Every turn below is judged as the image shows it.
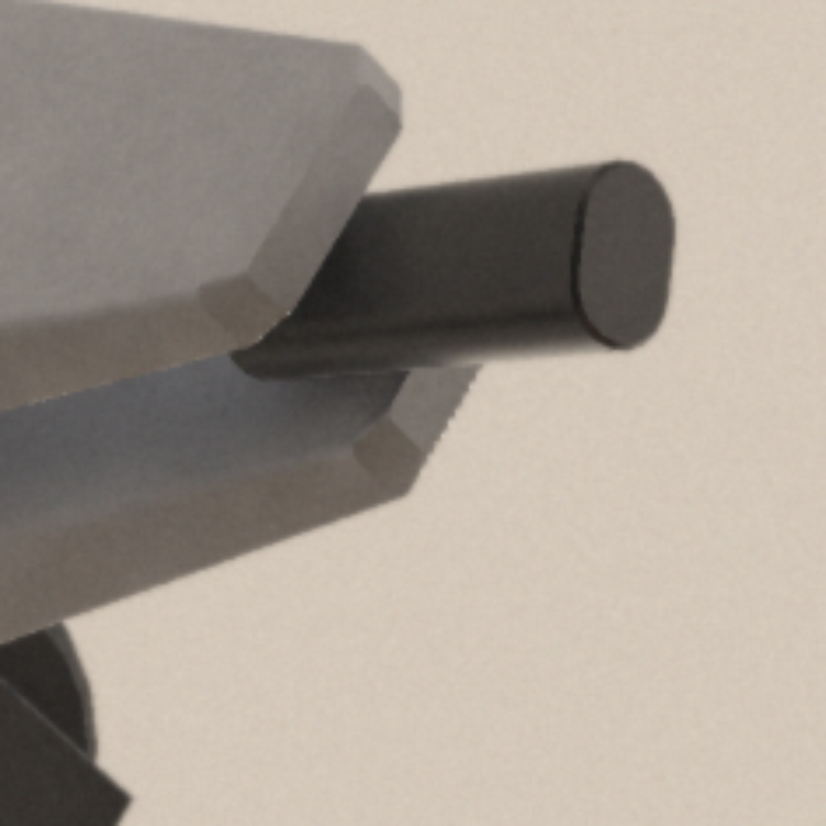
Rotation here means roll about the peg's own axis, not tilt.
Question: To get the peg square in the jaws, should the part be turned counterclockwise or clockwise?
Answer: clockwise
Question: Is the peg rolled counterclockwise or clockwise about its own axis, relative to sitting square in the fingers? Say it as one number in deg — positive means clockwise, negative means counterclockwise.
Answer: -28
